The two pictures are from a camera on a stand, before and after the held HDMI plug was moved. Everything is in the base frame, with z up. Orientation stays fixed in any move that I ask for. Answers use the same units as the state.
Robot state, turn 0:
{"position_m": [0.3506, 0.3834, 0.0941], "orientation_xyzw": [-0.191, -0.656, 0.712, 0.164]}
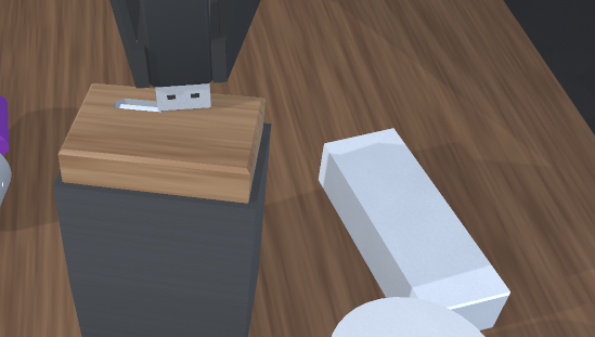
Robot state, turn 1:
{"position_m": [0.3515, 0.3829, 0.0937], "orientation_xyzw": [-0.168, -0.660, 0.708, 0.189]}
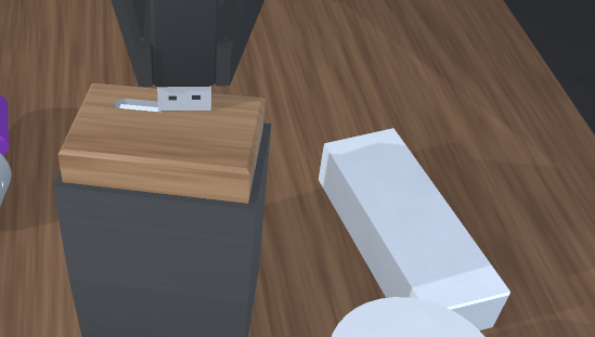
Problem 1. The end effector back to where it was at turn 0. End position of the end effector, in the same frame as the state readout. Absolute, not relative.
[0.3506, 0.3834, 0.0941]
